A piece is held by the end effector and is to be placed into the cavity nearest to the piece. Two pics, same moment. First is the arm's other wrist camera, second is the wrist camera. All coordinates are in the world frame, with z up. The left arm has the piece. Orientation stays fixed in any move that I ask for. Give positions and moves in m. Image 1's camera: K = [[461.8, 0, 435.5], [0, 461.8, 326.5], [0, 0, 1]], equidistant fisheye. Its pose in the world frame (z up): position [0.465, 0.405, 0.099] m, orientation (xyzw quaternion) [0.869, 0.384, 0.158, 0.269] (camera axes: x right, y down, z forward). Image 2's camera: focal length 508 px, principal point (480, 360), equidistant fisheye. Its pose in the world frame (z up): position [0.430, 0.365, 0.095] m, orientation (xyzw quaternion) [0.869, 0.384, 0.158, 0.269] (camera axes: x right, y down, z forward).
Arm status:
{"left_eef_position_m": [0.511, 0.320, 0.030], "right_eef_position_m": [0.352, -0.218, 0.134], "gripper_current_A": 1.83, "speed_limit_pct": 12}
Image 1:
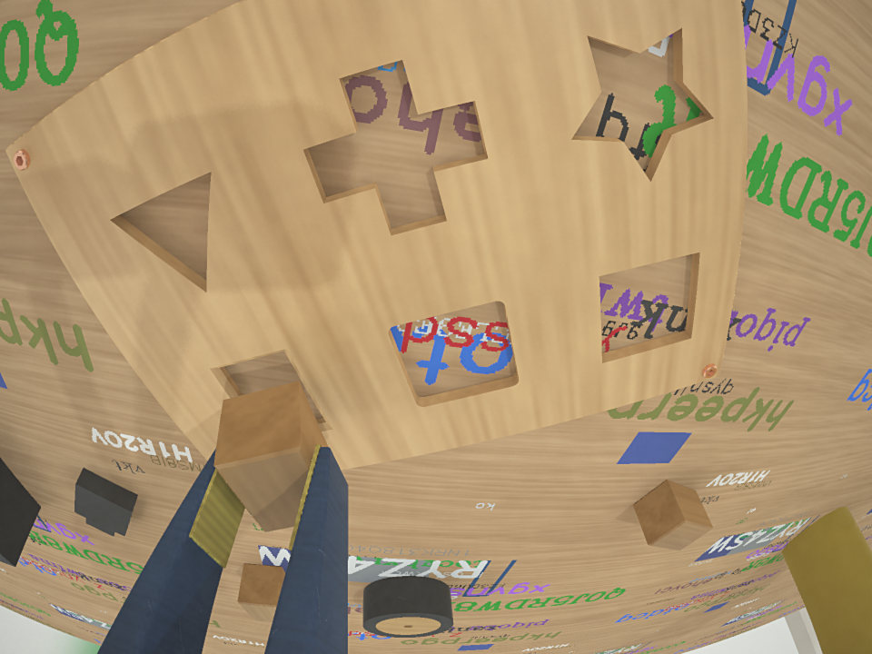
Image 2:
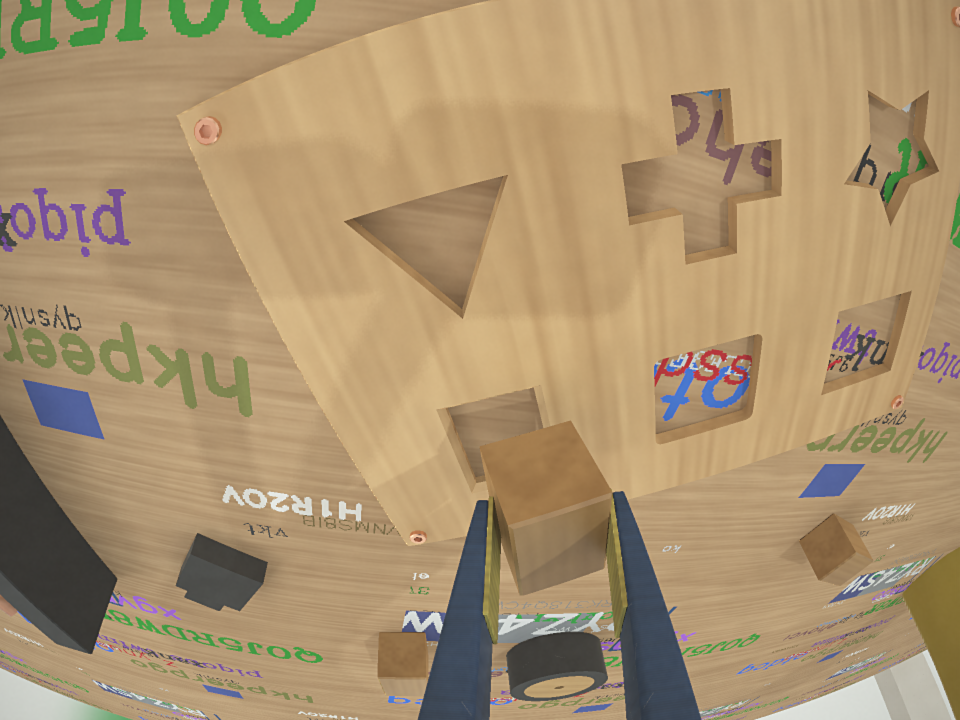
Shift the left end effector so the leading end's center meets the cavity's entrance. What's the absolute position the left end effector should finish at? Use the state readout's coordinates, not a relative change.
[0.509, 0.315, 0.018]
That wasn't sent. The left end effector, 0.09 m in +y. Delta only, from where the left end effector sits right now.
[0.000, 0.090, 0.000]
